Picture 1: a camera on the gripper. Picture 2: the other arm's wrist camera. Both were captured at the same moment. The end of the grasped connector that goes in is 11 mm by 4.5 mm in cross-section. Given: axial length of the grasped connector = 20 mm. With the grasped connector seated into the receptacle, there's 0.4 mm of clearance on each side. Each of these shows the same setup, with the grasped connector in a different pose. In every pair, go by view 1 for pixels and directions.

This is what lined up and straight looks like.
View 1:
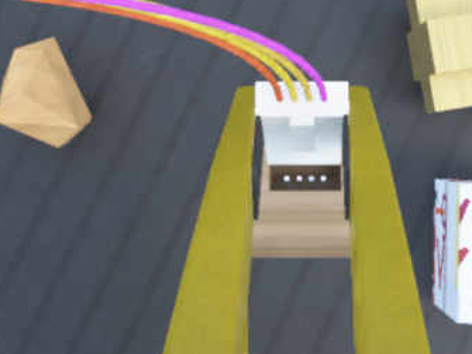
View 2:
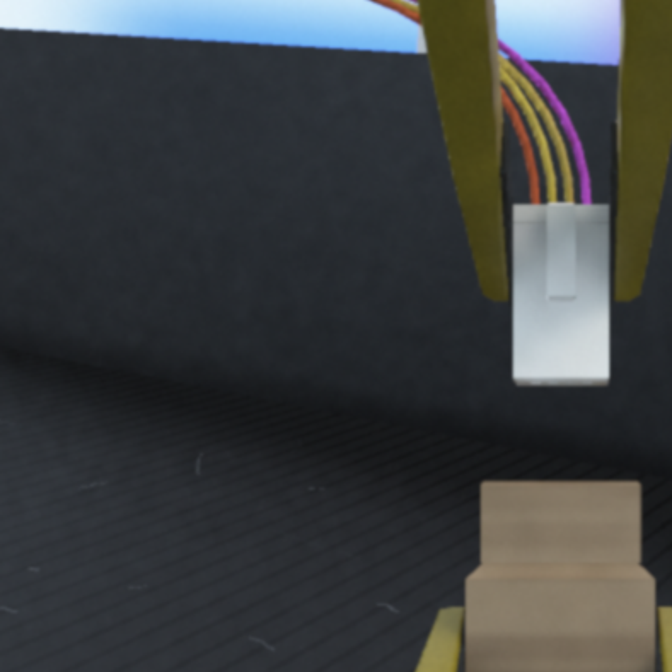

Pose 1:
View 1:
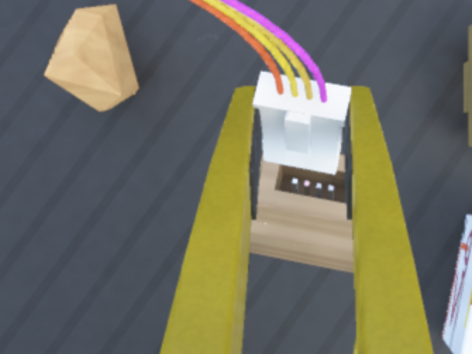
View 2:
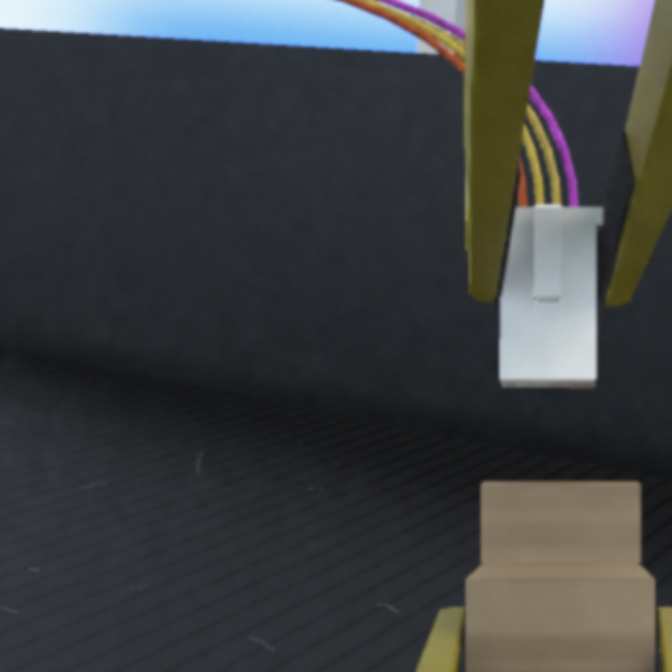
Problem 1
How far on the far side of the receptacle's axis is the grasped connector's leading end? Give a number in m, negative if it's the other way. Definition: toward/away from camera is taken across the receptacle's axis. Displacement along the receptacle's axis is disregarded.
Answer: +0.0003
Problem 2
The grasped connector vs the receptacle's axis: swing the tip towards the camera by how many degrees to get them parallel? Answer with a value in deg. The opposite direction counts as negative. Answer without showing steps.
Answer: -2
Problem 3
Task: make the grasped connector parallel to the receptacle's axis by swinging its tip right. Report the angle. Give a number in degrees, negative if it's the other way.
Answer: +1
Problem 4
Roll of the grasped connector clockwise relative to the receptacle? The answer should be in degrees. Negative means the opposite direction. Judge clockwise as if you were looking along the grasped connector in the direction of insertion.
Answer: 0
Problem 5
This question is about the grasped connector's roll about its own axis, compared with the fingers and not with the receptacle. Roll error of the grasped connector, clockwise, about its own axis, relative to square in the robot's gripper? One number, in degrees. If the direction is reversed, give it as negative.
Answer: +11
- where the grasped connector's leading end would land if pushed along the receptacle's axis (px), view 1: (303, 179)

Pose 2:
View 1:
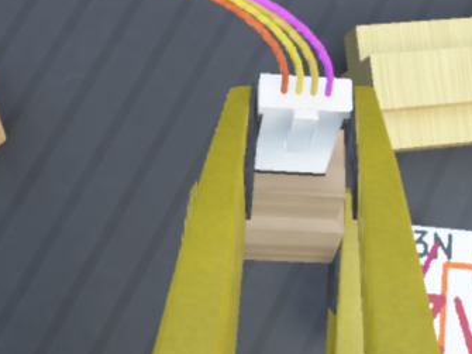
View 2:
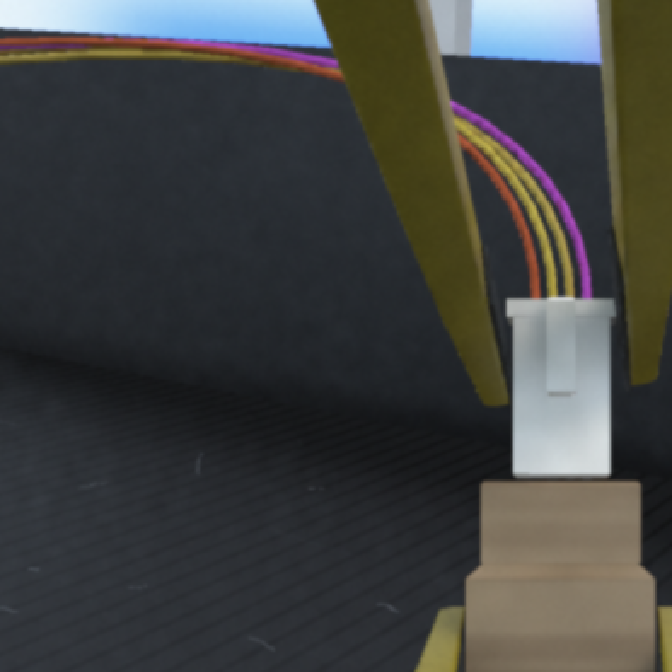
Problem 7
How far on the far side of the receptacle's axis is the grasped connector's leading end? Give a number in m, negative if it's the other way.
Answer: -0.0003
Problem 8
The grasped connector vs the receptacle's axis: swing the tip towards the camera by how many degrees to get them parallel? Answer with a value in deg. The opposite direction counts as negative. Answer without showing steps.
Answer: 0
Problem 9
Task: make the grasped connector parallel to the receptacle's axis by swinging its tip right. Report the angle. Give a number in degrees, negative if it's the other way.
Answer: 0
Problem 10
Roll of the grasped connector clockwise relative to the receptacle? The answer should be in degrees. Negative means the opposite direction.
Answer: 0
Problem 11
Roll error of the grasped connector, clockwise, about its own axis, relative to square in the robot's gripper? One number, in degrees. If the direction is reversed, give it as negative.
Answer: 0
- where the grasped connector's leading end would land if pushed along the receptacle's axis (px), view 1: (287, 160)

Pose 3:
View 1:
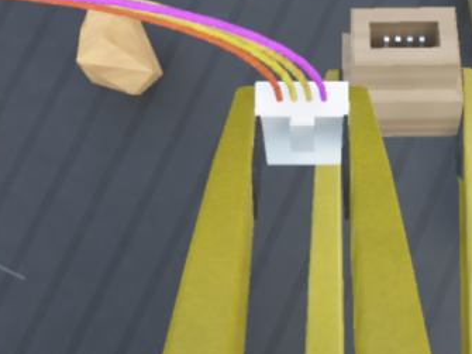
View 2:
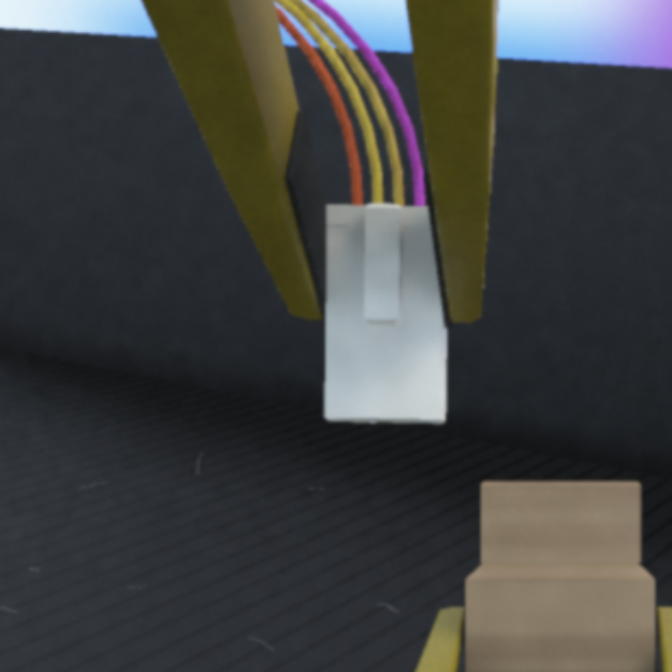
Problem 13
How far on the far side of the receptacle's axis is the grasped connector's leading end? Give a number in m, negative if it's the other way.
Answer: -0.0239
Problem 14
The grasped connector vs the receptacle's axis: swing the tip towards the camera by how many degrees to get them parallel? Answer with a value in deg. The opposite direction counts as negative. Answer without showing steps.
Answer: +5
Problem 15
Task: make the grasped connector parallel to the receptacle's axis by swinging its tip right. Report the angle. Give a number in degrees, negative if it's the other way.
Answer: +1
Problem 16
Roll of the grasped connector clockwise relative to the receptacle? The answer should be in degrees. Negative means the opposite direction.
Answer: 0
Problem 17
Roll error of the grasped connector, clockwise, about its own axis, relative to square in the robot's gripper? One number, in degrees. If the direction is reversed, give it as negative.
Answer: 0
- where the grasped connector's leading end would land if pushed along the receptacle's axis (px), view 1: (305, 163)

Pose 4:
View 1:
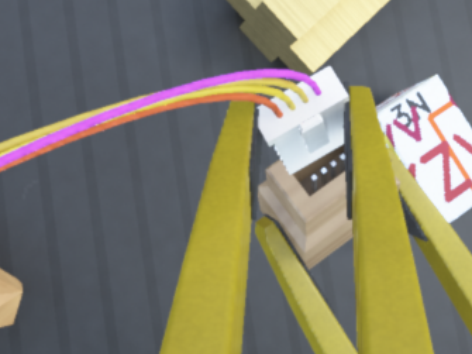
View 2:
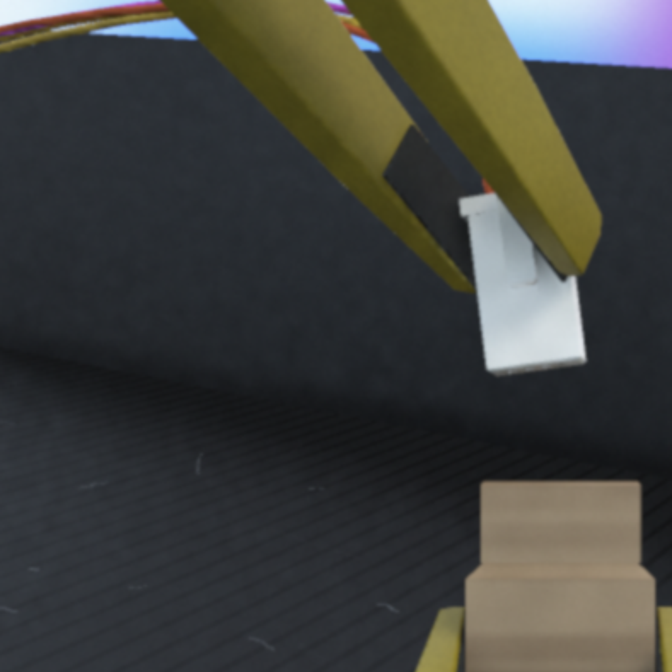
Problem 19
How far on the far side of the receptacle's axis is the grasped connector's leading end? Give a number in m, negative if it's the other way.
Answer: -0.0017
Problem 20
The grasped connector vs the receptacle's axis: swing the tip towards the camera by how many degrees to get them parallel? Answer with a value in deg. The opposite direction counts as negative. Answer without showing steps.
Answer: +5
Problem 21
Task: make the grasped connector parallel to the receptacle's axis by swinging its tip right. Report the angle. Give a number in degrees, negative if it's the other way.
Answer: -5
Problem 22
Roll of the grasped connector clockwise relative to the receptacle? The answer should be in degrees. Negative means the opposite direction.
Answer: +7
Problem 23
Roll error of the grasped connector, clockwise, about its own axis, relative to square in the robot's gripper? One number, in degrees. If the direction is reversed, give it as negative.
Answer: -29
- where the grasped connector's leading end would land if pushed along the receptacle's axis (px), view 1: (314, 173)

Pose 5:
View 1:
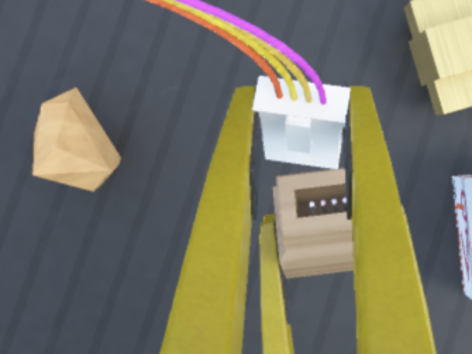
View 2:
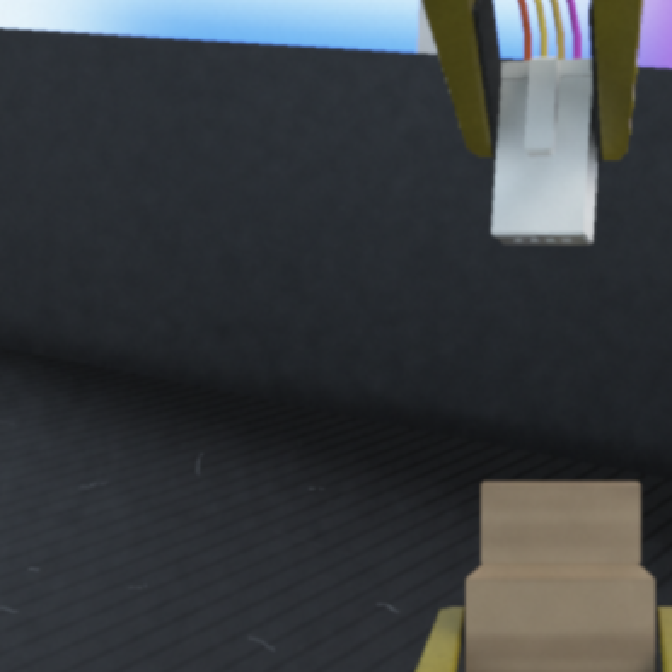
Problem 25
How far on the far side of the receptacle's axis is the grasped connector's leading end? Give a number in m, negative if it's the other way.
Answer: -0.0004
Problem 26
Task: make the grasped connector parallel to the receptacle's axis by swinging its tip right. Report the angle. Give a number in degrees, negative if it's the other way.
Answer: +3
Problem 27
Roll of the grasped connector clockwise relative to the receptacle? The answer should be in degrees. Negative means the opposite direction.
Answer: +15
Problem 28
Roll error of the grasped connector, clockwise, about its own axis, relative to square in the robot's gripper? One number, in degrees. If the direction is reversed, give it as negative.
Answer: +9
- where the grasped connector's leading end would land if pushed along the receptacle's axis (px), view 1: (315, 204)
